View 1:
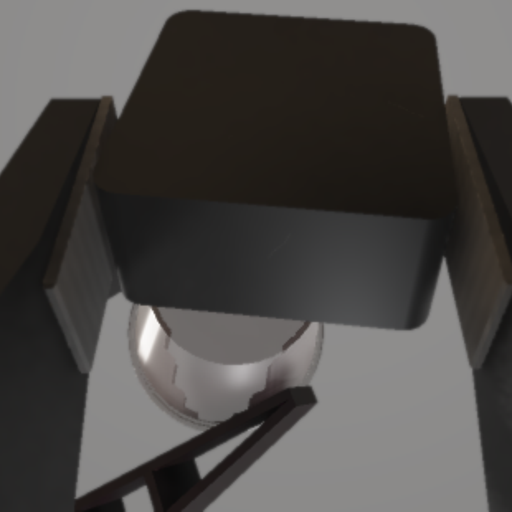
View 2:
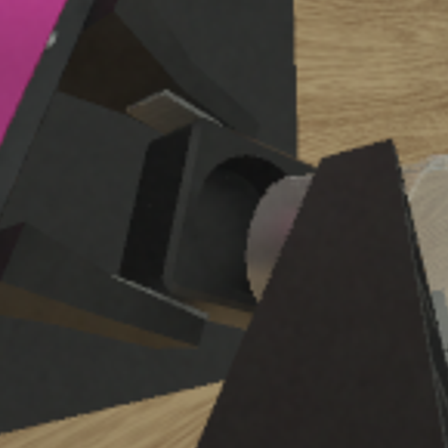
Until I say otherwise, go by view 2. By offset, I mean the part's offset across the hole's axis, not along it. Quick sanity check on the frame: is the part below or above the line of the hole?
Below
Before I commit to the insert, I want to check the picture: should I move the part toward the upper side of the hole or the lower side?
Move it toward the upper side in the picture.
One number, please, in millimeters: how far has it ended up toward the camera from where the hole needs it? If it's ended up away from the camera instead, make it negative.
+4.1 mm
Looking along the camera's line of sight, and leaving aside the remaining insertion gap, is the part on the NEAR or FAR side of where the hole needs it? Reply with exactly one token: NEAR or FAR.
NEAR
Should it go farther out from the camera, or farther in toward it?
Farther out from the camera, 4.1 mm.
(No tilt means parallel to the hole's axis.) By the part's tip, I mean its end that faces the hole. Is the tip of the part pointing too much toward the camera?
Yes
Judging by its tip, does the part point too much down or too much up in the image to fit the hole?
up
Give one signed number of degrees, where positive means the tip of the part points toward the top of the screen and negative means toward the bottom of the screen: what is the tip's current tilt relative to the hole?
15
